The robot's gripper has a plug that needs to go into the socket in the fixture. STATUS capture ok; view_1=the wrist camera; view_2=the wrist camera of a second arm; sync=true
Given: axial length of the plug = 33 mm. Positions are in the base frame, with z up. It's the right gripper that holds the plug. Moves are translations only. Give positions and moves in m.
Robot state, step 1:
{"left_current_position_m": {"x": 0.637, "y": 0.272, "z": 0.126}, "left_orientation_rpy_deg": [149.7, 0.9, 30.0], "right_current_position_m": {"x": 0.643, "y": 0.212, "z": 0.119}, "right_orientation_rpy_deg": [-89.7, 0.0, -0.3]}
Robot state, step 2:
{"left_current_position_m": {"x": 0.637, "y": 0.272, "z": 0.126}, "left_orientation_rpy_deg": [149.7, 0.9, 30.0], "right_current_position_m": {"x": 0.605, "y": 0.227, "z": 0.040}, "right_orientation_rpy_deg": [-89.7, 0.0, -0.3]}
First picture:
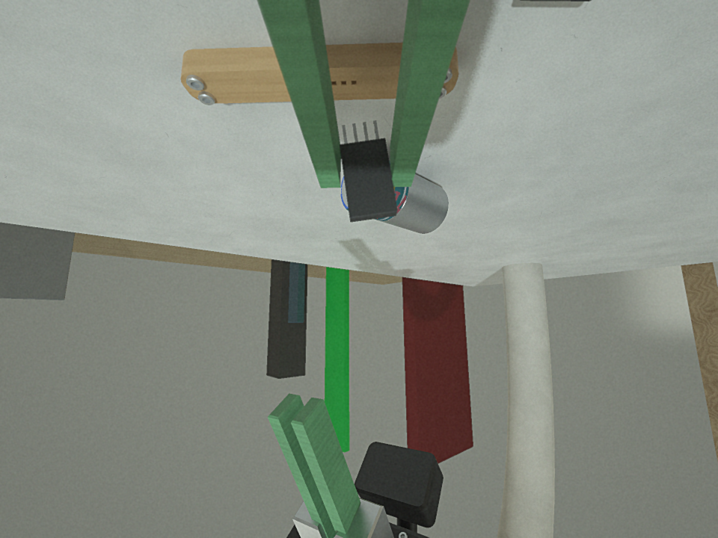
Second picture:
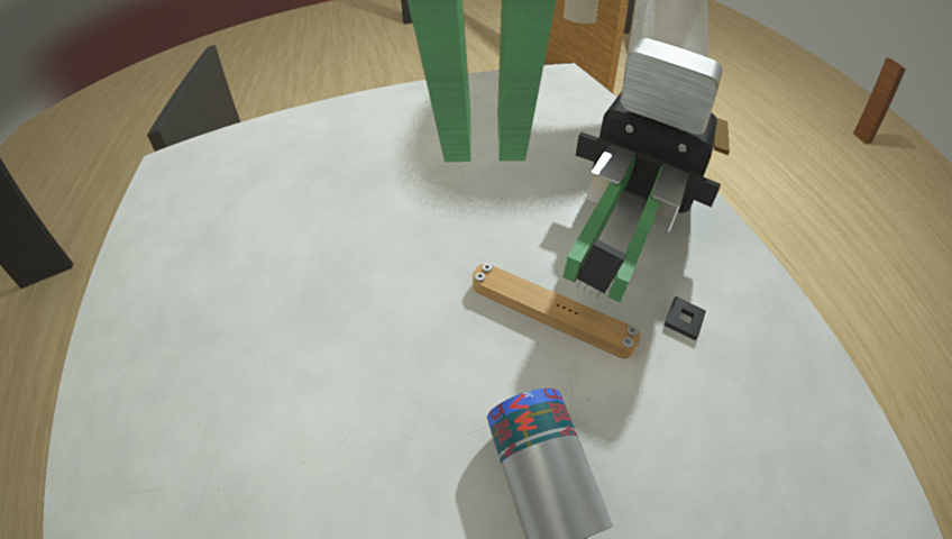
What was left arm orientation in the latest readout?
[149.7, 0.9, 30.0]
